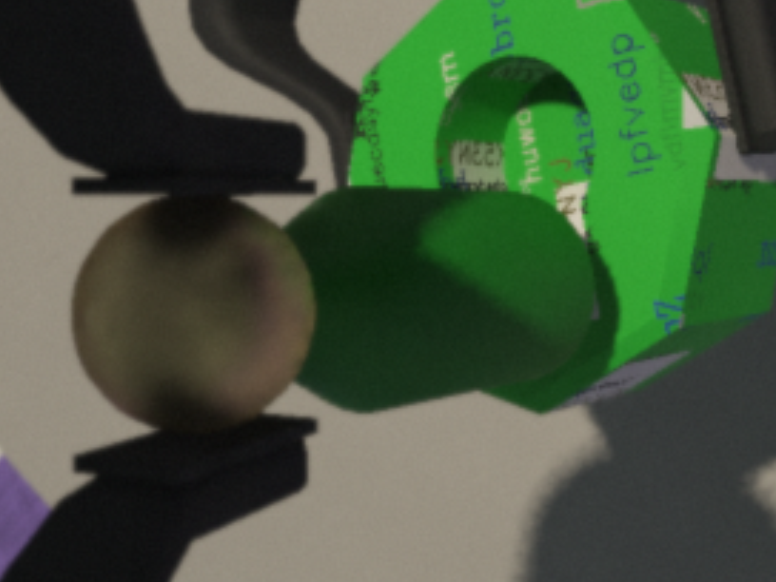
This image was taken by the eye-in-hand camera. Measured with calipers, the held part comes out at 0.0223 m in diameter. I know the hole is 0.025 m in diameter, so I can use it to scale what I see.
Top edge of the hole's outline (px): (508, 55)

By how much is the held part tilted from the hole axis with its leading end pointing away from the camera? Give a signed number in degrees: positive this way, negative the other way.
+2.6
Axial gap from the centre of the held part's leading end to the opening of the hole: 11 mm
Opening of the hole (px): (509, 151)
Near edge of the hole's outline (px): (594, 145)
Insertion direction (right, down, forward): [0.67, 0.00, 0.74]
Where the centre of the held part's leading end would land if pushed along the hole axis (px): (562, 280)

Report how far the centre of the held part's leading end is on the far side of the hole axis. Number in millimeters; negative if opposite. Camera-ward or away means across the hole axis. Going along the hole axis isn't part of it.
-8

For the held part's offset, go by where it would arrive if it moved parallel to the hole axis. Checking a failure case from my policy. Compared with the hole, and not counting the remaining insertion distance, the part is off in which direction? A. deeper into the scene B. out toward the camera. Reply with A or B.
B
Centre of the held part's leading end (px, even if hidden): (511, 285)
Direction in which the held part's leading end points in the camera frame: [0.64, 0.02, 0.77]
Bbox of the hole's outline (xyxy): [434, 55, 594, 246]
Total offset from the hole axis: 18 mm
